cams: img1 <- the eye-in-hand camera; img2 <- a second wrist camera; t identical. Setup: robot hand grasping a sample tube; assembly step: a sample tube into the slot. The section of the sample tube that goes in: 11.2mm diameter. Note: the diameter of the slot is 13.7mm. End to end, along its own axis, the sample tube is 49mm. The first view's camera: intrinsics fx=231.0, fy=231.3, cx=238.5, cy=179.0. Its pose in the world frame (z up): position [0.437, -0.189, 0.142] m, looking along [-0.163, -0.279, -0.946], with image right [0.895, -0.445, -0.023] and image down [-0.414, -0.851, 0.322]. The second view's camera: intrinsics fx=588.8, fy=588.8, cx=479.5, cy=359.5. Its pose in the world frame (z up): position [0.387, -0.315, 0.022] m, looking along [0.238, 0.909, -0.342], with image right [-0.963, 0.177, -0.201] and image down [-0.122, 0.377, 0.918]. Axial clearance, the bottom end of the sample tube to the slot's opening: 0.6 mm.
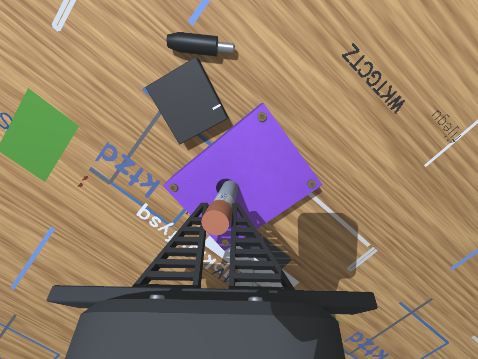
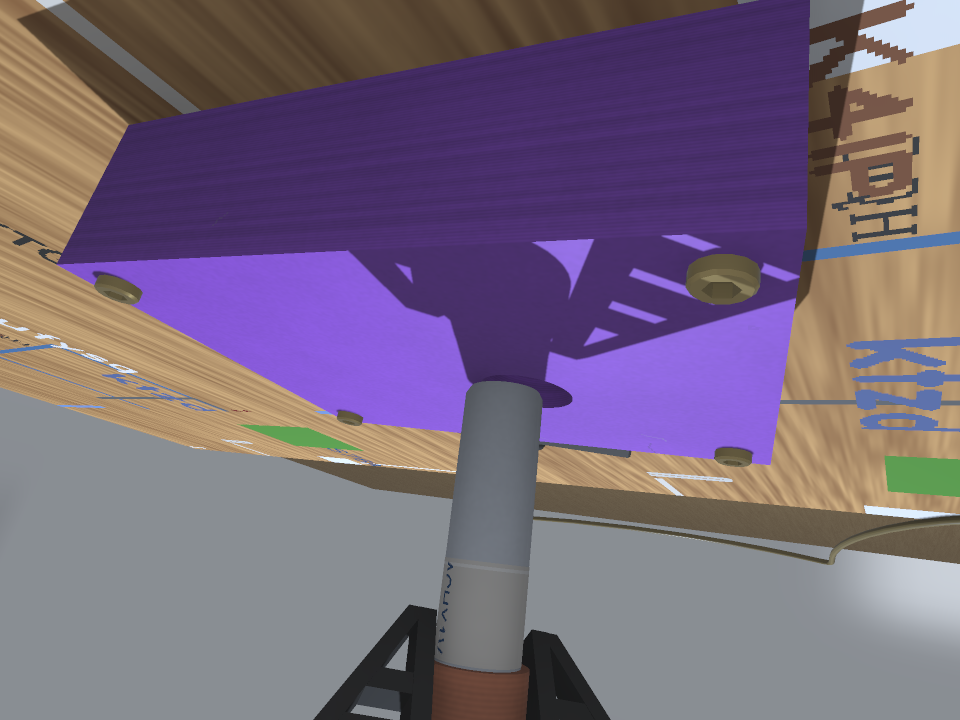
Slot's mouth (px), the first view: (226, 188)
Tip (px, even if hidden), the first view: (230, 187)
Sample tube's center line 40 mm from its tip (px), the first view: (218, 214)
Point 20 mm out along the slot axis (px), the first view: (223, 200)
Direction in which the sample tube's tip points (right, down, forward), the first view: [0.12, -0.31, 0.94]
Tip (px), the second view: (504, 391)
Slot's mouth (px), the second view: (526, 392)
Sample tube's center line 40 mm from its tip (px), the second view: (472, 698)
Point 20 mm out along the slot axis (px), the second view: (500, 530)
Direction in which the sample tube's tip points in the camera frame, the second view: [0.11, -0.94, 0.32]
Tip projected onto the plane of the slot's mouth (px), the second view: (505, 387)
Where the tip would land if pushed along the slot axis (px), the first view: (230, 187)
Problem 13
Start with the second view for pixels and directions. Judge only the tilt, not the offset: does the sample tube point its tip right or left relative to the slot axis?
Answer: Left
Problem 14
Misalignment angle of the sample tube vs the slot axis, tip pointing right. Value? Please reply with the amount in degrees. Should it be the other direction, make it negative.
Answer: -5.1
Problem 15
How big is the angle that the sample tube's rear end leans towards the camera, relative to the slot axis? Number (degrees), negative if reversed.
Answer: -1.9
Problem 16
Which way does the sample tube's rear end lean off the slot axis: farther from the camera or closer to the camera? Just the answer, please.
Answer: Farther
